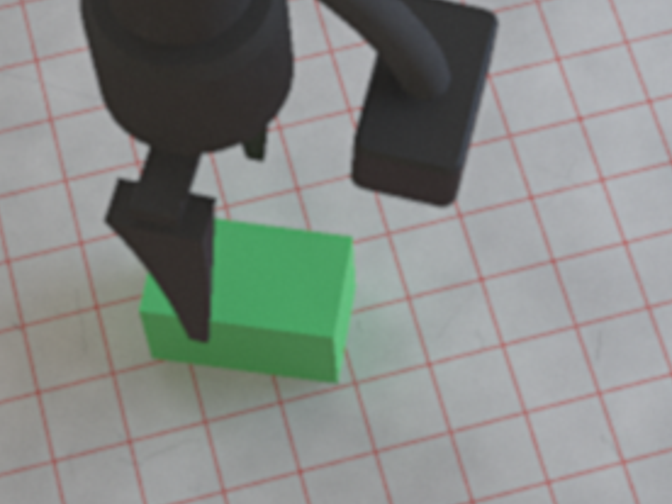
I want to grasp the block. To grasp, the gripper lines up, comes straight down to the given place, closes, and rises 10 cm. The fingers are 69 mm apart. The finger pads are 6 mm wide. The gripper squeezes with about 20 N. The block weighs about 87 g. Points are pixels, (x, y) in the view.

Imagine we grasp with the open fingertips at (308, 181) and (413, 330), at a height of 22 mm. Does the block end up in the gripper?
No
